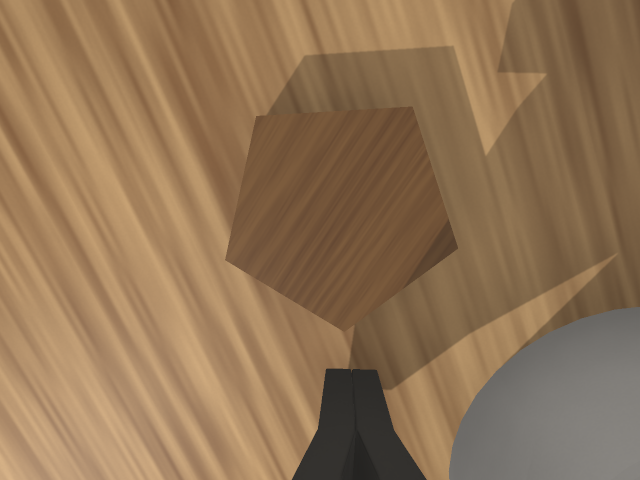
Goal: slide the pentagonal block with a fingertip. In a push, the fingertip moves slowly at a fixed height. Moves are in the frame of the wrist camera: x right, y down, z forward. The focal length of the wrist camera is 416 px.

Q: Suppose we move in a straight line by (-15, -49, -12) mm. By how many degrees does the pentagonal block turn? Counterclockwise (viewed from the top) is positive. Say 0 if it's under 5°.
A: -17
